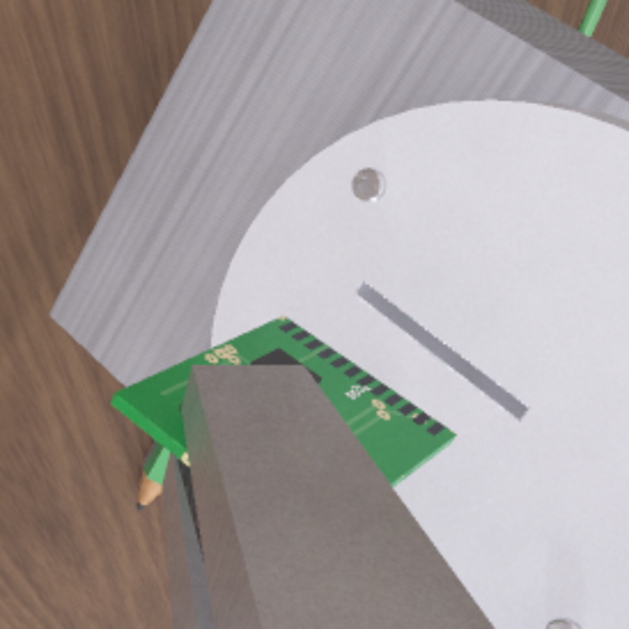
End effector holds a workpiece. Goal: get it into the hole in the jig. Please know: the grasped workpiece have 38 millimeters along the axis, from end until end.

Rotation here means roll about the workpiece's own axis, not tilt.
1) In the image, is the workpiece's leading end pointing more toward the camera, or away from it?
away
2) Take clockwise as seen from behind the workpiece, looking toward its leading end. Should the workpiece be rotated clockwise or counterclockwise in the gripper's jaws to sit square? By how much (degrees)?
4° counterclockwise
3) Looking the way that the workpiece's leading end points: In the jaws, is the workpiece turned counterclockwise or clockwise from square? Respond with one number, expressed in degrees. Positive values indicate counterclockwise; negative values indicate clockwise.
-4
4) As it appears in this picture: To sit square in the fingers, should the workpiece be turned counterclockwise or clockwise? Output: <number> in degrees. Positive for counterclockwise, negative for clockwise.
4
